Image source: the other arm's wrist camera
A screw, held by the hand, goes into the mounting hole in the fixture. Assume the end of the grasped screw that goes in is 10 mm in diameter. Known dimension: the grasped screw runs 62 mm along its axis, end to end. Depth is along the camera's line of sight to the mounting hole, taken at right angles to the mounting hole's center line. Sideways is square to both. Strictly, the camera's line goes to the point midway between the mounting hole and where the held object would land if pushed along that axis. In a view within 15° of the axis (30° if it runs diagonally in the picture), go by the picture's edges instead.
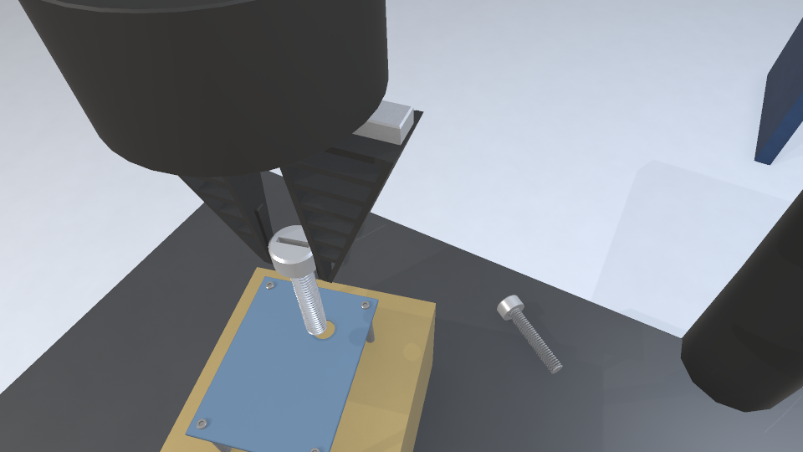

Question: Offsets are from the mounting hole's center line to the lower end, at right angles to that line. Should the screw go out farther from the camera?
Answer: Yes
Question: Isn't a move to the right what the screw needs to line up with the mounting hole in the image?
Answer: Yes
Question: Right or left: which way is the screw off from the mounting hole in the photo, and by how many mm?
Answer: Left, 3 mm
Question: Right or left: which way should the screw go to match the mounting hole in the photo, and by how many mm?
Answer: Right, 3 mm
